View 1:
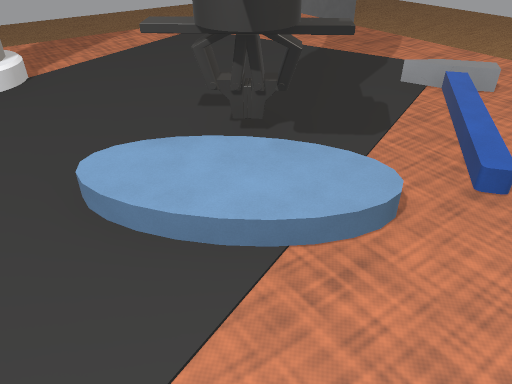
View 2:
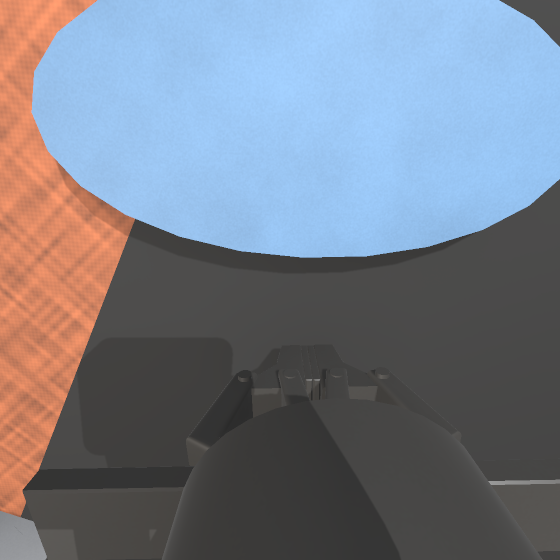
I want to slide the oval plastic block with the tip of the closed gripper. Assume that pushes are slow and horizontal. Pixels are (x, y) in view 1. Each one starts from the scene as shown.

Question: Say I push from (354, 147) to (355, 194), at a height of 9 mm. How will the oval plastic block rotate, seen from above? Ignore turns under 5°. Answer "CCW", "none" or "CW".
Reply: CW

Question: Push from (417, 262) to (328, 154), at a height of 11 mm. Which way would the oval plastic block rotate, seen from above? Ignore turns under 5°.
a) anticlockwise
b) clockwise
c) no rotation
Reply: a

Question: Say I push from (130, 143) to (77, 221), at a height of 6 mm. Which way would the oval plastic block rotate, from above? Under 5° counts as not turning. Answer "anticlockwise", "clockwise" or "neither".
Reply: anticlockwise

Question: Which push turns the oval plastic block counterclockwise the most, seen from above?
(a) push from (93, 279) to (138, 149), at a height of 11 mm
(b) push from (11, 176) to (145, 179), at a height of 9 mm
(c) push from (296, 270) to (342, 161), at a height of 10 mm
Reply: (c)

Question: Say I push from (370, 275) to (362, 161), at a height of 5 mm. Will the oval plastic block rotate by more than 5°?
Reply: Yes

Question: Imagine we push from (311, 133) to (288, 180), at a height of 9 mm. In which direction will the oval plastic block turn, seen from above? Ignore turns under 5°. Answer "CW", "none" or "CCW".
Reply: CW

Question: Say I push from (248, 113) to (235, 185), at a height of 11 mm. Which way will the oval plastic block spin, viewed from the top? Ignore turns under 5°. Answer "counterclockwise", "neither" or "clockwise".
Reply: neither
